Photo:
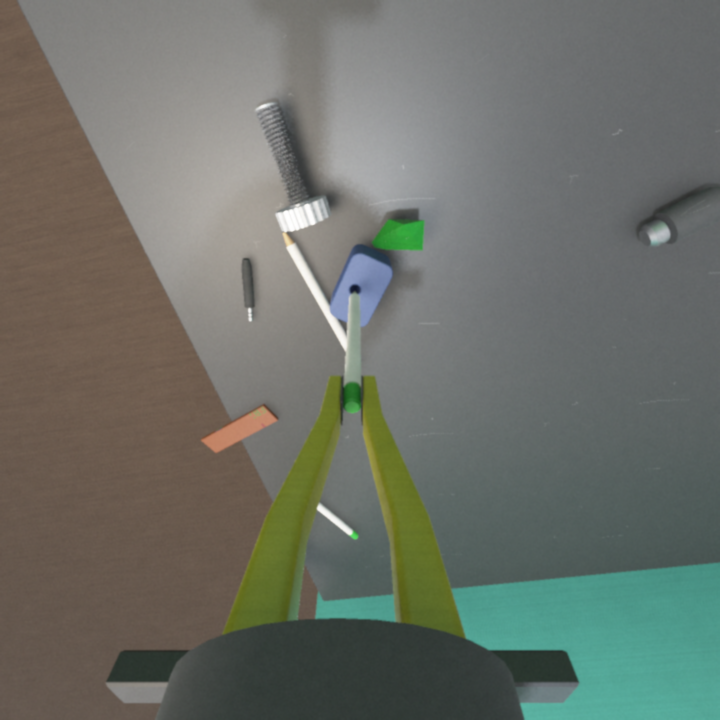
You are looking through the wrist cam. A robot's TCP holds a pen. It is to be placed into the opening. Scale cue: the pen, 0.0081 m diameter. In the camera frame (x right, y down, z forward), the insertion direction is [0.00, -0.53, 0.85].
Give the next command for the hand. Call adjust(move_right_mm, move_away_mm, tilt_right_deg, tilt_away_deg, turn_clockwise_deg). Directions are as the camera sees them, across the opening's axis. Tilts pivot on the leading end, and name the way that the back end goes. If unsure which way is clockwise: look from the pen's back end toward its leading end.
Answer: adjust(0.2, 0.3, 0, 0, 0)

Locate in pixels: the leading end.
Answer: (354, 291)

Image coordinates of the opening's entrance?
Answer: (355, 290)

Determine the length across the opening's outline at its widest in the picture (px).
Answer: 11

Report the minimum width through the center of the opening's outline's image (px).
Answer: 11

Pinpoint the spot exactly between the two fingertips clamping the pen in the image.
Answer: (352, 387)

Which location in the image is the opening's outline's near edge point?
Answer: (355, 284)

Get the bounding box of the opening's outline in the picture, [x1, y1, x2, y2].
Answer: [349, 284, 360, 295]

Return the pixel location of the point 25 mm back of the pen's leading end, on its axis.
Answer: (354, 304)

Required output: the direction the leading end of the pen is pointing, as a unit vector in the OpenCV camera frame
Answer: [0.00, -0.53, 0.85]

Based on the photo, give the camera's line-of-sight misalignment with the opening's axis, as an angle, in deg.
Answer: 21

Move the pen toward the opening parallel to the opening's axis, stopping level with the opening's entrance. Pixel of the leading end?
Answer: (354, 289)
